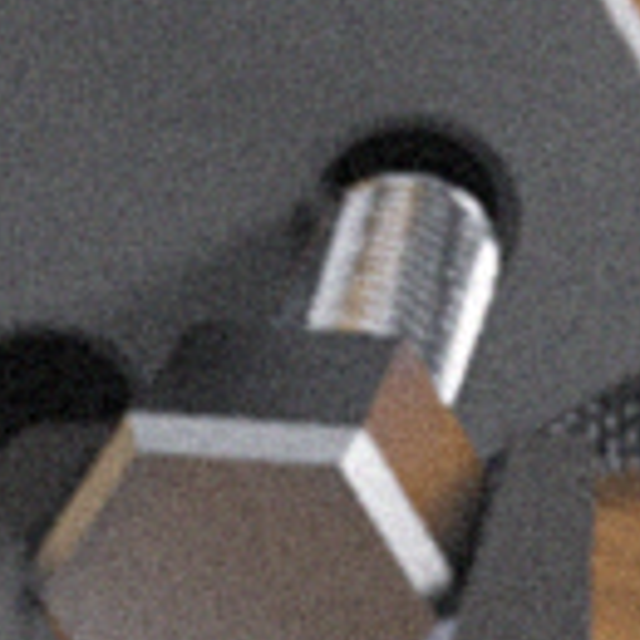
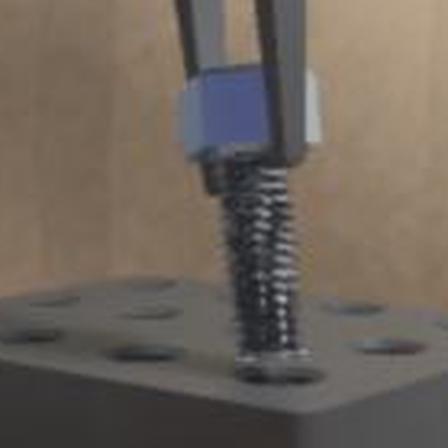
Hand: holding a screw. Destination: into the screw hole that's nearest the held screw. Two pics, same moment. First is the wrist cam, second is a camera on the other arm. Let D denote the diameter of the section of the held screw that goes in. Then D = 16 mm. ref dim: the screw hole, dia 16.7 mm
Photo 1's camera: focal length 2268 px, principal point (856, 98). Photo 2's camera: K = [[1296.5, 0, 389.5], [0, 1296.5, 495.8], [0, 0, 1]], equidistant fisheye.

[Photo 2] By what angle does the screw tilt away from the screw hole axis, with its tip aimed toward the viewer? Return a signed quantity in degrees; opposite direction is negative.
12
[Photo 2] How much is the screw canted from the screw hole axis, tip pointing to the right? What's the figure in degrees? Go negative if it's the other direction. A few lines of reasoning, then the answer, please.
Tip at (270, 359)
50 mm back along its center line: (247, 116)
If it were straight, that would be at (274, 110)
The difference has a component of 27.6 px to the left
At about 5.02 px/mm, that's 27.6 / 5.02 = 5.5 mm
Its back end leans asin(5.5 / 50) = 6° that way, so its tip points to the right
So: 6
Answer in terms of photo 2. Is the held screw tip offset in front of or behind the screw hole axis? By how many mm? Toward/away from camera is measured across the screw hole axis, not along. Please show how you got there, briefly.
Photo 2: tip at (270, 359), screw hole at (278, 375)
Photo 1: tip at (409, 254), screw hole at (406, 221)
Let g be the gap along the axis, d the offset away from photo 2's camera, and s the offset to the right in photo 2
s ≈ -1.7 mm
In photo 2 it looks 3.1 mm out along the axis: 0.98 g + 0.21 d = 3.1
In photo 1 it looks -0.1 mm across the axis (right is positive): -0.86 d + 0.51 s = -0.1
Solving: g = 3.4 mm, d = -0.9 mm
So: In front, 0.9 mm
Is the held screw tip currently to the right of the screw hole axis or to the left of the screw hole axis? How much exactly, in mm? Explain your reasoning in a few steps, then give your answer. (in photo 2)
Tip at (270, 359), screw hole at (278, 375)
Gap along the axis ≈ 3.4 mm
Pushed straight in, it lands at (270, 375)
Its miss has a component of 8.2 px to the left
Scale that way ≈ 4.94 px/mm
Offset = 8.2 / 4.94 = 1.7 mm
So: Left, 1.7 mm
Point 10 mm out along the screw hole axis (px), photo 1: (412, 263)
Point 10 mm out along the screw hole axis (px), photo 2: (278, 326)
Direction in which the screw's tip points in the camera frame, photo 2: [0.09, 0.99, 0.11]
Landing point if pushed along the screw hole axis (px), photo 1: (407, 240)
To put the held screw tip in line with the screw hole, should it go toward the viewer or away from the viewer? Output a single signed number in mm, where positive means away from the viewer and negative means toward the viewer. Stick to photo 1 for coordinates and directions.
-1.9
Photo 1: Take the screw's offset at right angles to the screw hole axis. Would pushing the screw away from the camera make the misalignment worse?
Yes
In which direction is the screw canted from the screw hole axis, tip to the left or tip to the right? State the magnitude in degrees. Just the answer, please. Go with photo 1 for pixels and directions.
Right, 13 degrees
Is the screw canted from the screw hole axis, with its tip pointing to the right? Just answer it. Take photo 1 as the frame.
Yes
